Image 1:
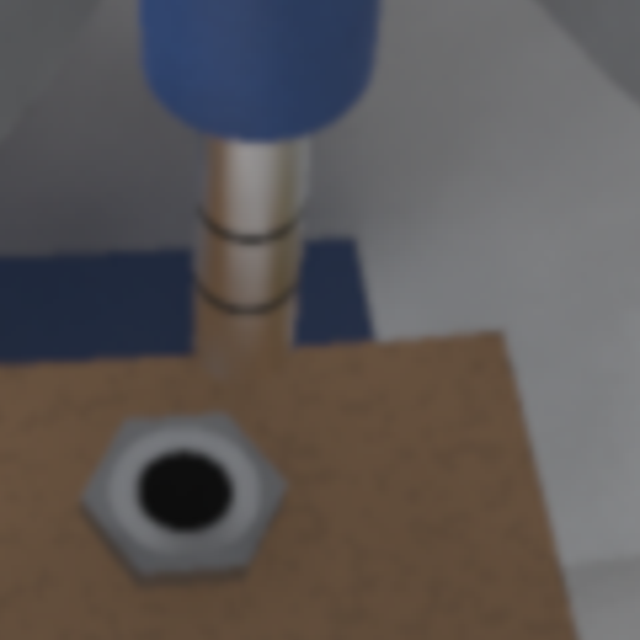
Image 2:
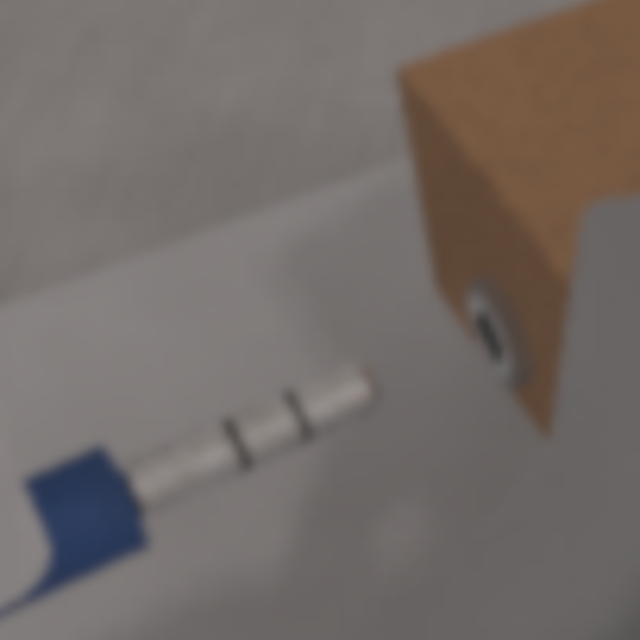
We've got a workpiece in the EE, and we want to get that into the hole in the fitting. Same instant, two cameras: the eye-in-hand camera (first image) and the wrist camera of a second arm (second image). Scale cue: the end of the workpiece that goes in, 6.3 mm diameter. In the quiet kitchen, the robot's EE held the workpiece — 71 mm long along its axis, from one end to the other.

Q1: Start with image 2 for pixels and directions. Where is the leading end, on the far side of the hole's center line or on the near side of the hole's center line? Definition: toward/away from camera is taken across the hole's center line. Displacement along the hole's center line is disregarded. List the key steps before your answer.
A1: Image 2: leading end at (370, 384), hole at (490, 337)
Image 1: leading end at (242, 349), hole at (184, 491)
Let g be the gap along the axis, d the offset away from image 2's camera, and s the offset downward in image 2
s ≈ -0.2 mm
In image 2 it looks 14.9 mm out along the axis: 0.97 g + 0.24 d = 14.9
In image 1 it looks 9.7 mm out along the axis: 0.49 g + 0.73 d + 0.47 s = 9.7
Solving: g = 14.4 mm, d = 3.7 mm
=> Far side

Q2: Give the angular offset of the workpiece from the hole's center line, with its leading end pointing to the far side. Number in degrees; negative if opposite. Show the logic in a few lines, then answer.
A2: If it were straight, the workpiece would be seen about 80° from end-on
It's seen about 77° from end-on
Its tail end leans 80 - 77 = 3° to the near side, so its leading end points to the far side
=> 3

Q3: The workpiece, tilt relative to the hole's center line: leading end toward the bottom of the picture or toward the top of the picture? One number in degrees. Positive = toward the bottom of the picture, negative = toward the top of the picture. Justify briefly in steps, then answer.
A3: Leading end at (370, 384)
30 mm back along its center line: (124, 496)
If it were straight, that would be at (119, 487)
The difference has a component of 10.2 px toward the bottom of the picture
At about 9.02 px/mm, that's 10.2 / 9.02 = 1.1 mm
Its tail end leans asin(1.1 / 30) = 2° that way, so its leading end points toward the top of the picture
=> -2
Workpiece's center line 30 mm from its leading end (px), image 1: (258, 51)
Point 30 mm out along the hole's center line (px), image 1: (221, 243)
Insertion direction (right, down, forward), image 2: [0.86, -0.35, 0.38]
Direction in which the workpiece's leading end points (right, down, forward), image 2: [0.82, -0.38, 0.42]
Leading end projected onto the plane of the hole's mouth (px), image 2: (482, 338)
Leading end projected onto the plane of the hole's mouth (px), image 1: (223, 458)

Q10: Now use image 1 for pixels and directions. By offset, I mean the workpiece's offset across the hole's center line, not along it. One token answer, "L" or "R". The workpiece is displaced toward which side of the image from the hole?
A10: R
